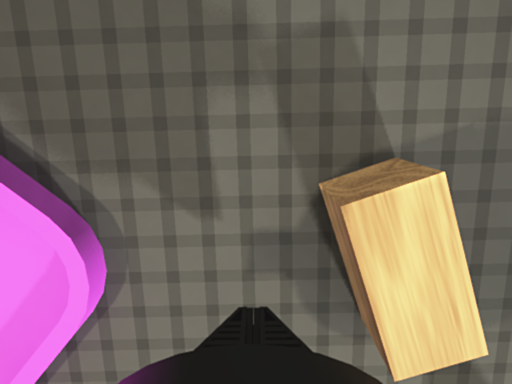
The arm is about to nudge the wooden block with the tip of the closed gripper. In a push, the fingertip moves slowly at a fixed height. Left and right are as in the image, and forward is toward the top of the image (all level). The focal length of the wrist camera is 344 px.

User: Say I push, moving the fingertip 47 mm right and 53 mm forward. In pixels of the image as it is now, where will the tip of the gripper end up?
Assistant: [384, 182]

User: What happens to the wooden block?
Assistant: It slides, and turns clockwise by about 35° (seen from above).

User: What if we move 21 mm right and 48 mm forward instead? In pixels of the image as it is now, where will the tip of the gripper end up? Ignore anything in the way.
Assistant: [313, 195]
